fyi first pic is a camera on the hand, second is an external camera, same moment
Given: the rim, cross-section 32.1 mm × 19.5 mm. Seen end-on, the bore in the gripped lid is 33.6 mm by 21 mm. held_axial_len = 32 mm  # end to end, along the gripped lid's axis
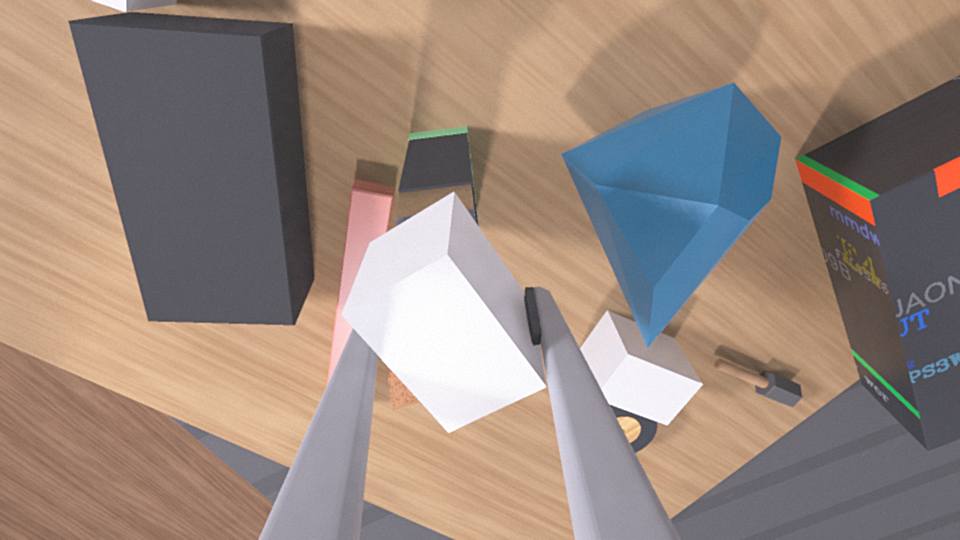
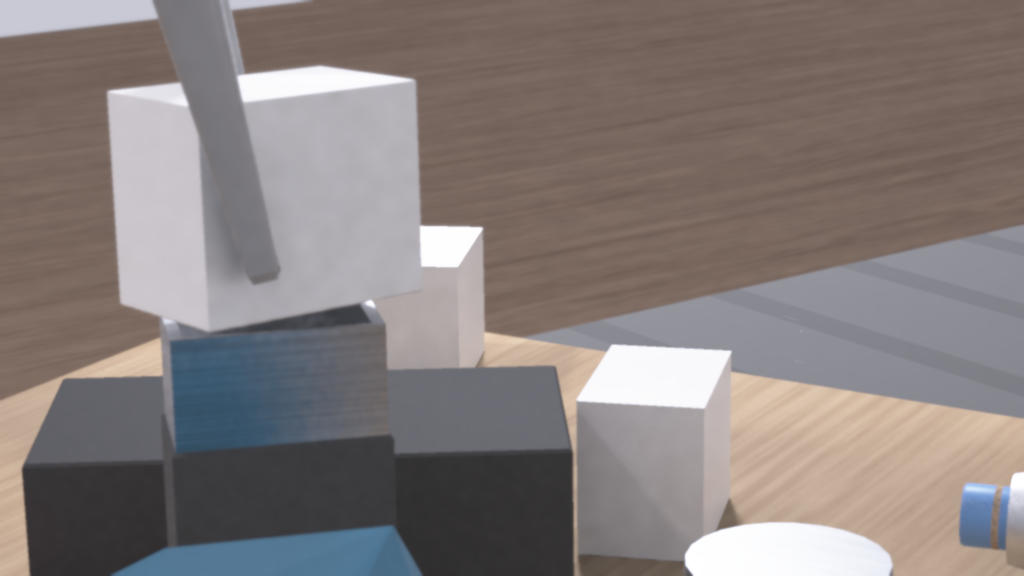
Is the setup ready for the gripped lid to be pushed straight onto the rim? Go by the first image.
No. Swing the gripped lid's back end 3° right, pivoting on its leading end. Roll it 26° clockwise, as seen from its back end. Move the gripped lid 2.7 mm left. Then push it straight on.

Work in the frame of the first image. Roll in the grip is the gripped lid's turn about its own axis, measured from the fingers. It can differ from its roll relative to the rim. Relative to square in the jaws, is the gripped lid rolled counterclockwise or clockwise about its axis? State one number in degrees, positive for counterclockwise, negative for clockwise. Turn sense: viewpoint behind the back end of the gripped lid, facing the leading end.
32
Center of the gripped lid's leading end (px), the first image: (454, 274)
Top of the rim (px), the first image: (443, 269)
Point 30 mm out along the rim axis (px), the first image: (443, 338)
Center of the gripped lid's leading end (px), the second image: (272, 298)
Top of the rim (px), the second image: (270, 314)
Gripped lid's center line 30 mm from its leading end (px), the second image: (262, 99)
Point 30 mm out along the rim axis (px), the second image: (261, 120)
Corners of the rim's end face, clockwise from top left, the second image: (158, 305), (364, 290), (385, 324), (169, 340)
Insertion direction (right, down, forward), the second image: [0.01, 0.96, 0.27]
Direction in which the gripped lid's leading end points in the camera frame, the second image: [0.03, 0.98, 0.22]
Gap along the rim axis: 3.3 mm
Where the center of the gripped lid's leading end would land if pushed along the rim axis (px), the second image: (273, 319)
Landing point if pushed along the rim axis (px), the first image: (454, 268)

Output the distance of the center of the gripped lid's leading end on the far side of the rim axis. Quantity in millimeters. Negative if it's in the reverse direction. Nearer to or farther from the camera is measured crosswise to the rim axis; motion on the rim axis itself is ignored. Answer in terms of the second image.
-2.7
